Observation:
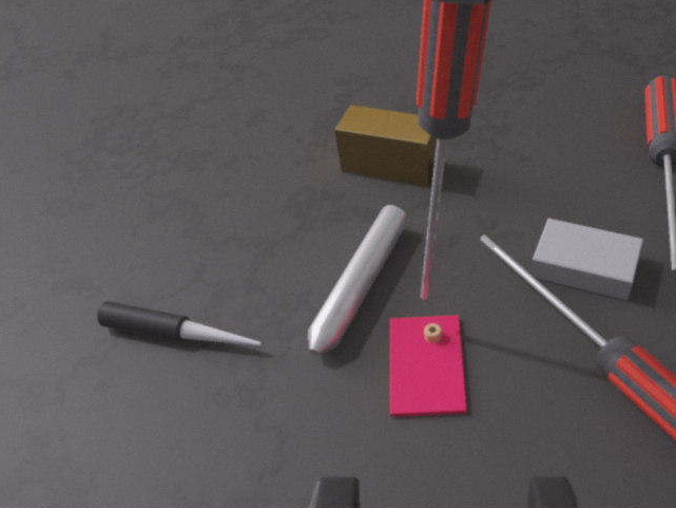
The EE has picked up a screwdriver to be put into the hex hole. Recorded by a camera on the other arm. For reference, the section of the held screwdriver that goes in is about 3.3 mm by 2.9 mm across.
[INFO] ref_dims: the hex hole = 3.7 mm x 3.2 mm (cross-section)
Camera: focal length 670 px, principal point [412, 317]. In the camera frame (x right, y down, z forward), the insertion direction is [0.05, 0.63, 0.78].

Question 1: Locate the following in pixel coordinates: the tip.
[424, 297]

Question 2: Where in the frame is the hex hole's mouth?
[432, 329]

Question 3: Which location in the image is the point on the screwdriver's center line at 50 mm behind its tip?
[434, 207]

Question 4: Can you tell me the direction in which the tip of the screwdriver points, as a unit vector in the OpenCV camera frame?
[-0.06, 0.66, 0.75]

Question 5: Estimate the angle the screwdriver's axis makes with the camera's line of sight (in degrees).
43°

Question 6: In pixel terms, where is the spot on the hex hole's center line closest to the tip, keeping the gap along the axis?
[432, 312]

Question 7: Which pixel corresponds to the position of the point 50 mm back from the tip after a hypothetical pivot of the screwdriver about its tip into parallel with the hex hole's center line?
[419, 209]

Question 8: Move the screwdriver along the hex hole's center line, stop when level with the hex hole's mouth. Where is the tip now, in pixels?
[425, 314]

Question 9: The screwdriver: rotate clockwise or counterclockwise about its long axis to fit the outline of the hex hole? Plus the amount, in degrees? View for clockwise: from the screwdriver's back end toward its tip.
Hard to tell from this view: somewhere between 32° clockwise and 9° counterclockwise. A closer look or another angle would help.

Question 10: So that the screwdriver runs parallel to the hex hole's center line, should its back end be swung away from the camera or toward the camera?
toward

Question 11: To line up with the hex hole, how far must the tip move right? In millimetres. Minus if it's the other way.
3.1

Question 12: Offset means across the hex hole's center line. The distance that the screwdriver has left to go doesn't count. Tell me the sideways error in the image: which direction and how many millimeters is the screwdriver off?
Left, 3.1 mm

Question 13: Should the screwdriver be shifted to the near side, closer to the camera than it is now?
Yes

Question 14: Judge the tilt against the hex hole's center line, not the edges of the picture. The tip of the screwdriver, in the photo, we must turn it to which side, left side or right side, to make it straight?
right

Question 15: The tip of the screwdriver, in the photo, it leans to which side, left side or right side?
left
